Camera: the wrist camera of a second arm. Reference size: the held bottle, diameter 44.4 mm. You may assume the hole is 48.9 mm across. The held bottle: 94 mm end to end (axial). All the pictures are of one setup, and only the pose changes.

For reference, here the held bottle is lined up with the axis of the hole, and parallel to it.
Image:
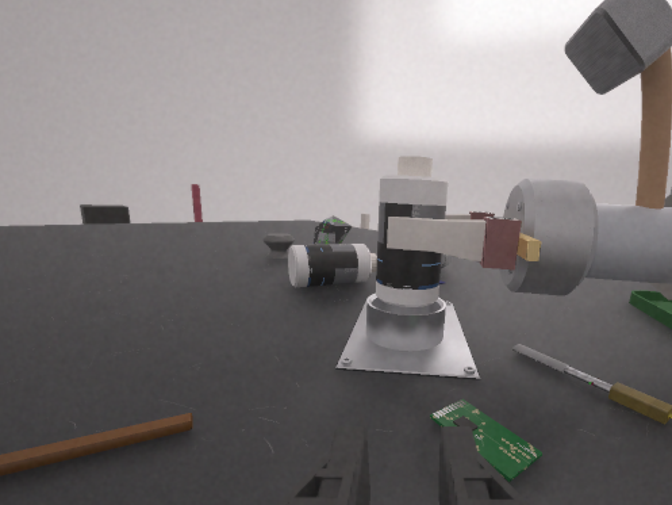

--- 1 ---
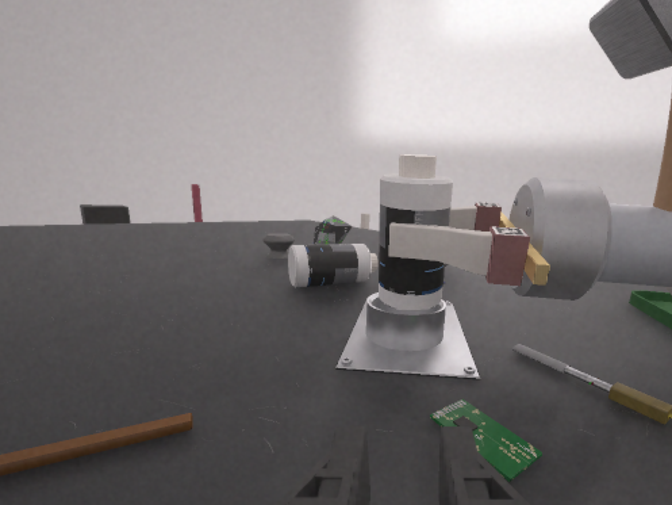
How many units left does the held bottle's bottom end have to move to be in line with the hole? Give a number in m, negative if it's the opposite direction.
0.0022
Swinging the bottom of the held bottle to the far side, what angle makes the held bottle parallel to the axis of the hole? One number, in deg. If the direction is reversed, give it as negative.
-9
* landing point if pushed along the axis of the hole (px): (409, 302)

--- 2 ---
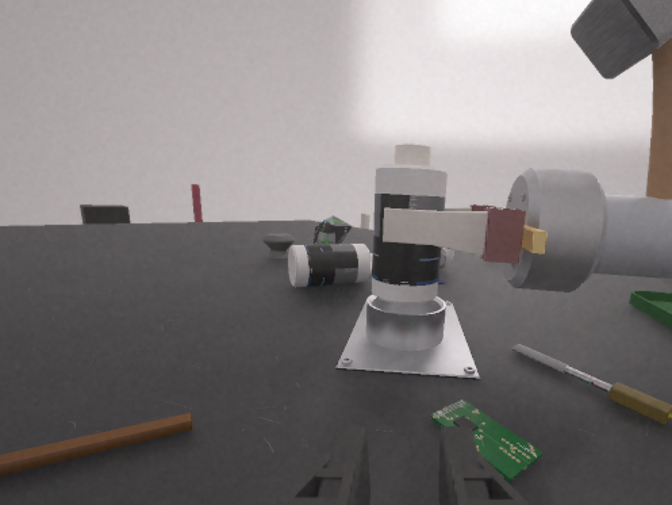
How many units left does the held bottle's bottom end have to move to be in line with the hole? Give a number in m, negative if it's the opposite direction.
-0.0019
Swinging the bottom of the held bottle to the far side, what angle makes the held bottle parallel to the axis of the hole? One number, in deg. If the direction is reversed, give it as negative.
0
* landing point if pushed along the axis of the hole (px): (403, 305)

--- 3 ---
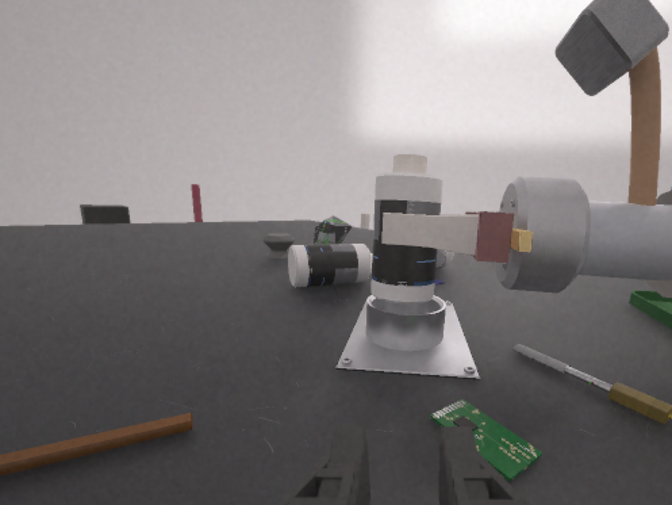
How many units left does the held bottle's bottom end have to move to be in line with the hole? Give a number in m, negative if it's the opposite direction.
-0.0033
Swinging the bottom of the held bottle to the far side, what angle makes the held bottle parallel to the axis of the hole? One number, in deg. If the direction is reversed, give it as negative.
2
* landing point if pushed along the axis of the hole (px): (401, 301)

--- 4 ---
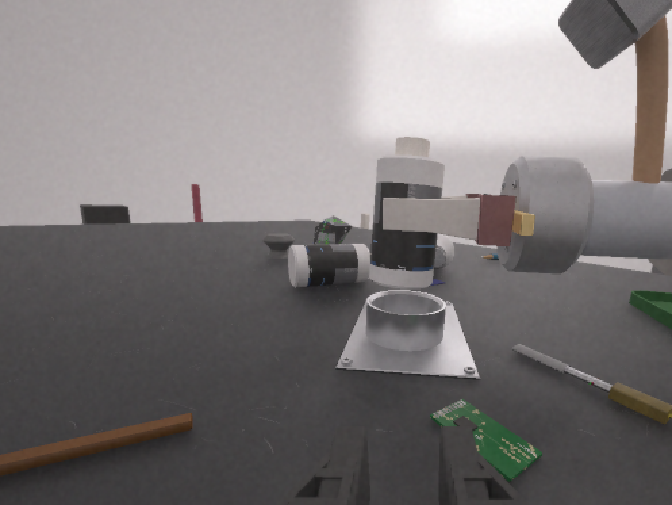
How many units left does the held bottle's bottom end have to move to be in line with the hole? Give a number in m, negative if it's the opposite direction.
-0.0050
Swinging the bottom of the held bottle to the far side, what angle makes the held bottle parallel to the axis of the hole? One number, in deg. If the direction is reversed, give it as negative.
2
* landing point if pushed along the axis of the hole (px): (399, 300)

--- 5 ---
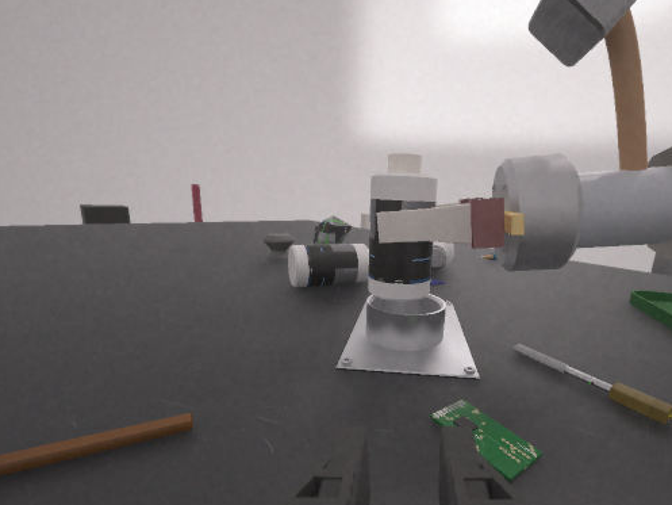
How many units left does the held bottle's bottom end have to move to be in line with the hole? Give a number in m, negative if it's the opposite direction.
-0.0058
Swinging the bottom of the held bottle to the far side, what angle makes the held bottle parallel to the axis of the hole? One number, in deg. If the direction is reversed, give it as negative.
0
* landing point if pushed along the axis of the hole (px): (398, 298)

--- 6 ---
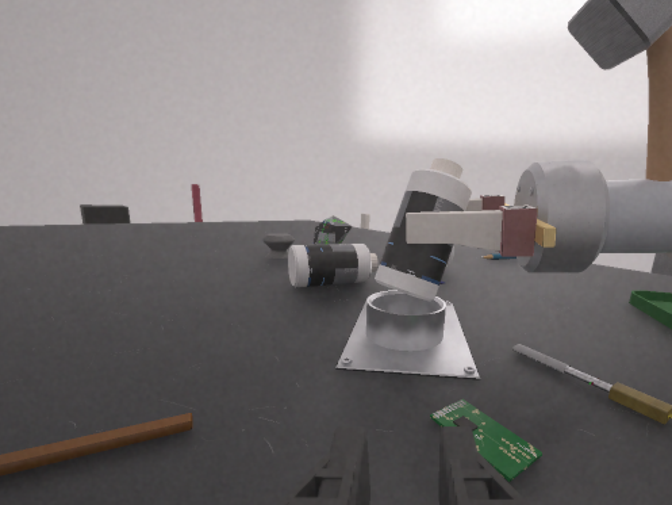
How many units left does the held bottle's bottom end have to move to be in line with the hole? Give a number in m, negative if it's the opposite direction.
-0.0026
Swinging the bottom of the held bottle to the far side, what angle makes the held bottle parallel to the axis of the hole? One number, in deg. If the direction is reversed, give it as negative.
14
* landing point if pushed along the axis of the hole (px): (402, 301)

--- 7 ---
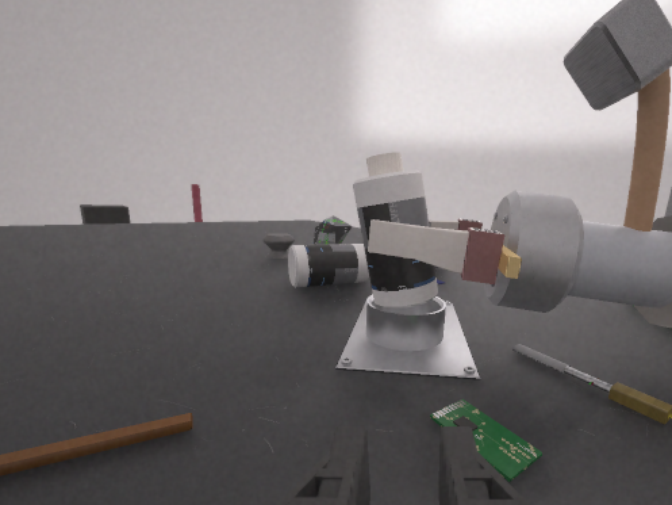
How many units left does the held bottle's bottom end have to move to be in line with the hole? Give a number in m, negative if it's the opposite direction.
-0.0001
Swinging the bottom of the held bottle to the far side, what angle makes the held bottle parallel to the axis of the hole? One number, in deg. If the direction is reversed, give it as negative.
0
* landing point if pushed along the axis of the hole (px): (406, 304)
